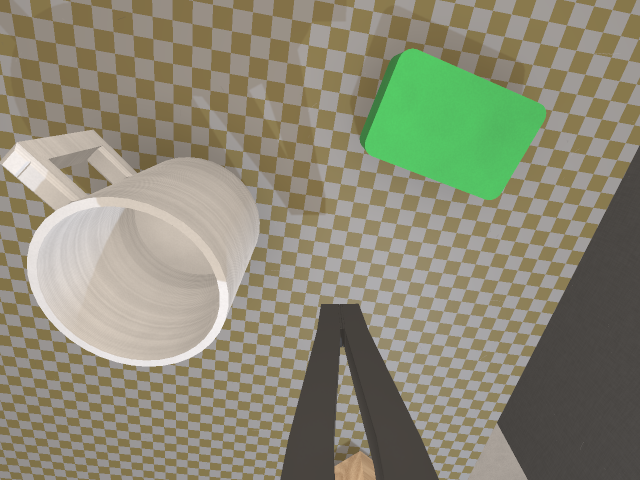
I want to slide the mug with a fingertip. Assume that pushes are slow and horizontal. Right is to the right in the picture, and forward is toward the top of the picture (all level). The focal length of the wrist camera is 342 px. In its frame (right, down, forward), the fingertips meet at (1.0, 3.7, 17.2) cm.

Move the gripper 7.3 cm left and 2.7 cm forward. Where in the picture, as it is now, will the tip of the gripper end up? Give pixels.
(185, 265)

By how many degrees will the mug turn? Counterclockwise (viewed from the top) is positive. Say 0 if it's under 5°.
0

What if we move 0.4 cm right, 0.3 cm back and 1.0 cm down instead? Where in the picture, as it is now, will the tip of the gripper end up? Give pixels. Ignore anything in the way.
(346, 306)

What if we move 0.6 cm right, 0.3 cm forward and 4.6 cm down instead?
(345, 265)

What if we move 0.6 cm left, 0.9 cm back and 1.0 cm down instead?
(326, 315)
